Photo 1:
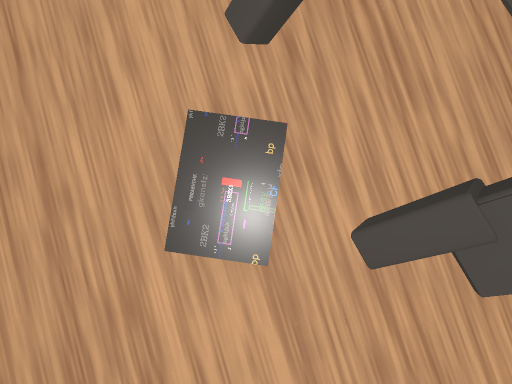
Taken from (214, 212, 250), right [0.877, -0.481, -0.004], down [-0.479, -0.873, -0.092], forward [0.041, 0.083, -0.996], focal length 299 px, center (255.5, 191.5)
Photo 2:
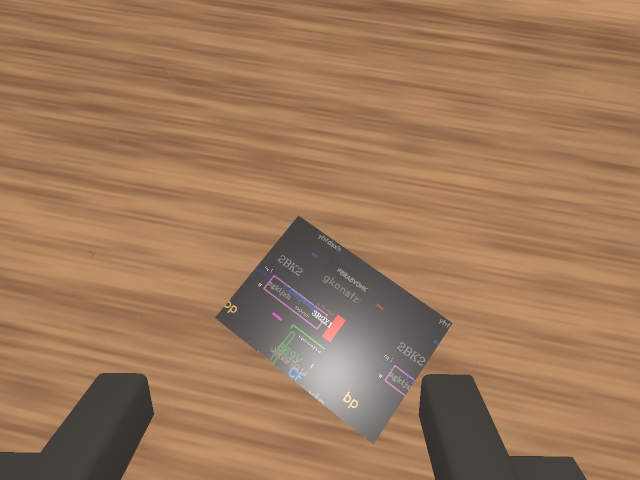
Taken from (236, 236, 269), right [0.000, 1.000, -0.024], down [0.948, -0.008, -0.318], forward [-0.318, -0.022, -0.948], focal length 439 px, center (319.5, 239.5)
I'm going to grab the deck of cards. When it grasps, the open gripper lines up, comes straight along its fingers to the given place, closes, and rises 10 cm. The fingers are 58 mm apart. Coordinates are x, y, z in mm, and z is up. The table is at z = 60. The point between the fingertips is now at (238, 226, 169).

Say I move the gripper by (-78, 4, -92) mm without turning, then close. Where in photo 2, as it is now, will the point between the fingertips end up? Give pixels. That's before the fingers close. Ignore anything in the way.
(317, 216)

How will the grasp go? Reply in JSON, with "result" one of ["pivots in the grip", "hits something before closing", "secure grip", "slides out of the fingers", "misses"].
{"result": "slides out of the fingers"}
